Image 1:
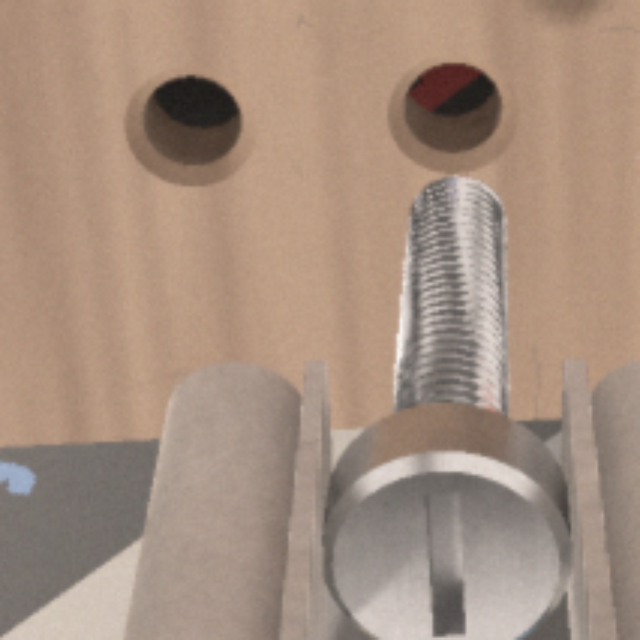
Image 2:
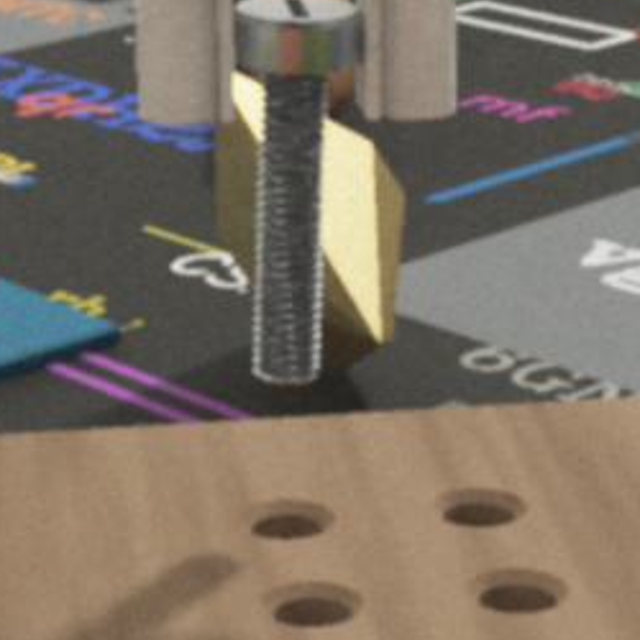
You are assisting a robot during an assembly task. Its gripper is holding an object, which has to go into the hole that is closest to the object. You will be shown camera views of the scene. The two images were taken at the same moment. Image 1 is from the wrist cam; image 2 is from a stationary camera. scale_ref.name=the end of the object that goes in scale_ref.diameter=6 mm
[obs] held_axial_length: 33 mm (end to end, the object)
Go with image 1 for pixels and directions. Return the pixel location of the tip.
x=457, y=216
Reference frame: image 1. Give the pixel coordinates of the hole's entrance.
x=453, y=114
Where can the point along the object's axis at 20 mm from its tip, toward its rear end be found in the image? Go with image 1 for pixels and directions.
x=451, y=400
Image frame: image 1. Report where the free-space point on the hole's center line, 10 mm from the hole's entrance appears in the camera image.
x=457, y=181
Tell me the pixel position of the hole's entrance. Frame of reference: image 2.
x=287, y=519
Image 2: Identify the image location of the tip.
x=286, y=373
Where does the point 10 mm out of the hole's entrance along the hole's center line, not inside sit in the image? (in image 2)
x=285, y=417
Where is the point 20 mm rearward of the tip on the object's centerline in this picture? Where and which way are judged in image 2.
x=292, y=158
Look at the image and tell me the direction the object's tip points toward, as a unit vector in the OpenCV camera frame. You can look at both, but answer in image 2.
[-0.02, 0.94, 0.35]
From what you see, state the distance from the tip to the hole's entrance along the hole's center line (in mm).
14.2
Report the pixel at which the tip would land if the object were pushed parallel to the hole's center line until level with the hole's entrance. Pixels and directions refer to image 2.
x=288, y=517
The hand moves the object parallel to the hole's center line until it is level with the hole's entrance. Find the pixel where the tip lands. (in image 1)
x=451, y=118
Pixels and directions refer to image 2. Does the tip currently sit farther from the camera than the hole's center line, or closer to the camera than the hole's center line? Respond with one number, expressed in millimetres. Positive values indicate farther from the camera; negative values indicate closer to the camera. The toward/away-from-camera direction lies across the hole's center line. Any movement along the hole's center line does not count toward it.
0.3
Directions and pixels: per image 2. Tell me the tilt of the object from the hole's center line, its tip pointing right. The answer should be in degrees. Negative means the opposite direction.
-2
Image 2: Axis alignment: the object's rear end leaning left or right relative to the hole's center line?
right
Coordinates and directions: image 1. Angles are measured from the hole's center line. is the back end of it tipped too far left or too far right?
left
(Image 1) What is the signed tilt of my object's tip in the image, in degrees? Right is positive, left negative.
2°
